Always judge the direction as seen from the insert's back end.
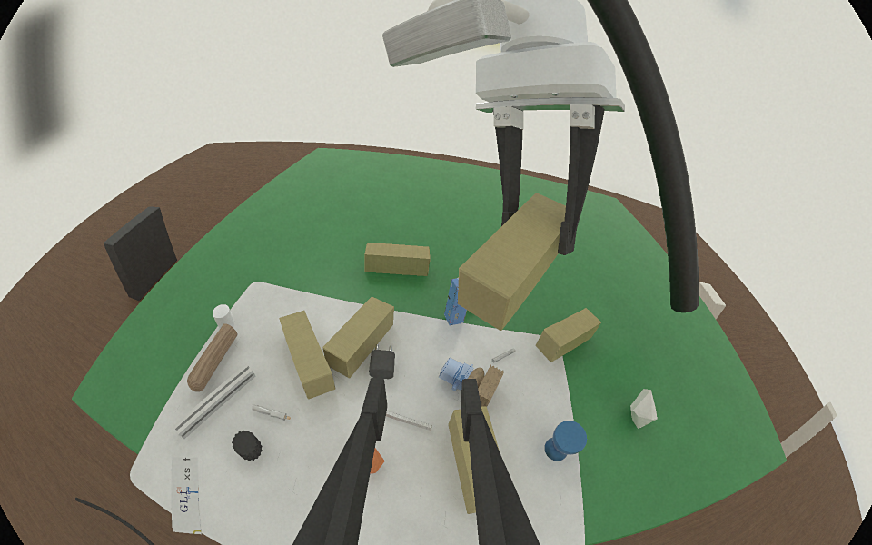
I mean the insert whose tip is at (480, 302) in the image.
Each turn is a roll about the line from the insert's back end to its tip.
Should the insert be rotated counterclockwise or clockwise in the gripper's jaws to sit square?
clockwise

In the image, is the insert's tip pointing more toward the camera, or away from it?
toward
